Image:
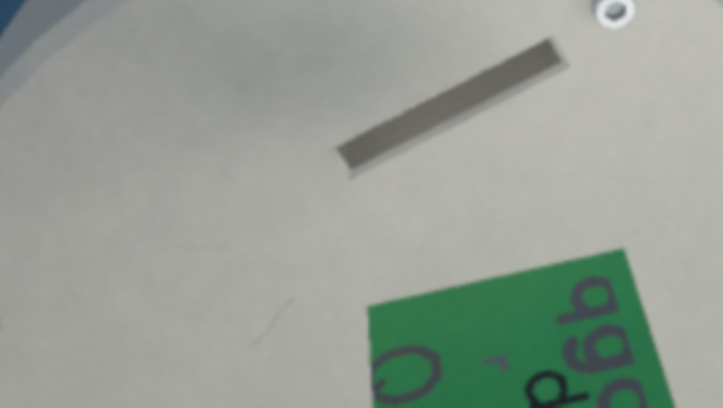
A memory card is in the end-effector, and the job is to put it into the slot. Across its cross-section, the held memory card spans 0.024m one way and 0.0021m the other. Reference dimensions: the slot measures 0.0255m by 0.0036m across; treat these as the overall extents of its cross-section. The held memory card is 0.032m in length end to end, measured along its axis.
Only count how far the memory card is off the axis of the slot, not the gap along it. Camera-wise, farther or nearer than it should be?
Farther
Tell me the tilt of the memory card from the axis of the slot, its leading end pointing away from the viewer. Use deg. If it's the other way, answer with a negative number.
-2
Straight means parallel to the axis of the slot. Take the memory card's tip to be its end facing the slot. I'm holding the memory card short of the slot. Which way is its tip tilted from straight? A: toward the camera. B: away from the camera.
A
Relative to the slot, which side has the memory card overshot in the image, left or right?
Right
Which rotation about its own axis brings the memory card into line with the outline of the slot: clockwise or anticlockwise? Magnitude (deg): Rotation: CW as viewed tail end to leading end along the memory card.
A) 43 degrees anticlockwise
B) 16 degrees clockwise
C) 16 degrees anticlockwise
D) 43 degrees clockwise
C
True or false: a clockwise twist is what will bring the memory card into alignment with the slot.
False
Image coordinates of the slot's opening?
(449,108)
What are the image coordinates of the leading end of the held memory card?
(497,283)
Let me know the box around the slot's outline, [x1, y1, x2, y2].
[334, 41, 563, 174]
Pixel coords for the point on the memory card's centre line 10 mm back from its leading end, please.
(515,380)
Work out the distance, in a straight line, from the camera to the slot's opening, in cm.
12.3 cm
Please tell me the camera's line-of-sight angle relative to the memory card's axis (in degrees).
49 degrees
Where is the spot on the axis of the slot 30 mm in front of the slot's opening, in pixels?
(501,346)
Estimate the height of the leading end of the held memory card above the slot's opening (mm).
18.6 mm
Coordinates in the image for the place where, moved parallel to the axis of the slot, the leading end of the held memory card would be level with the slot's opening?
(466,147)
